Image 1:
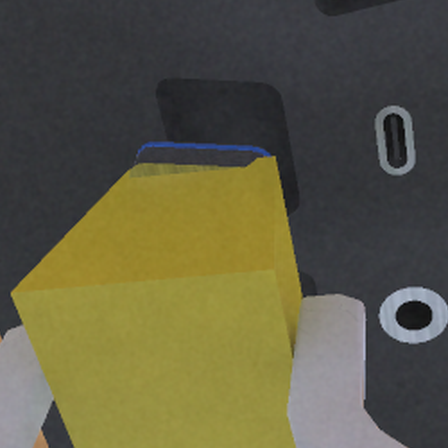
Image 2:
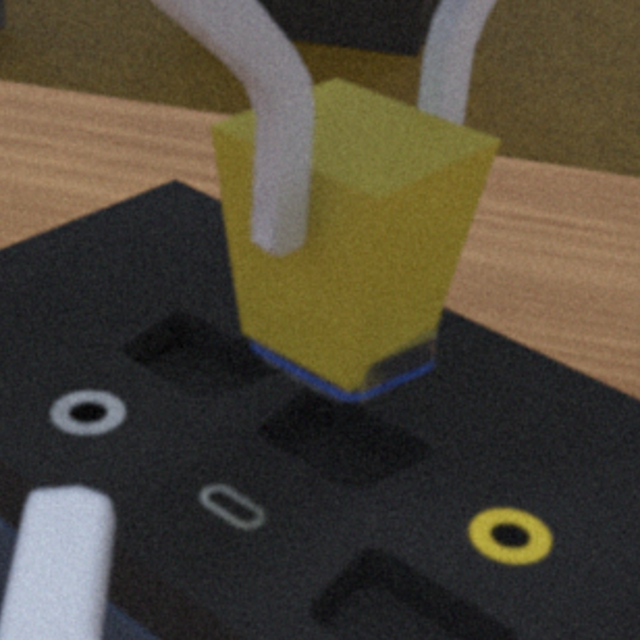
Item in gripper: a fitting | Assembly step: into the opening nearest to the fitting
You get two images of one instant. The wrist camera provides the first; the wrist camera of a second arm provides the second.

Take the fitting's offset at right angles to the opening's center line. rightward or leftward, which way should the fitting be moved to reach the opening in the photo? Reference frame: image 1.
leftward
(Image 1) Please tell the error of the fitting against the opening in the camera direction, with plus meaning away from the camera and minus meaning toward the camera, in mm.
+2.2 mm
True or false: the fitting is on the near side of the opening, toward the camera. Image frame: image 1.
False
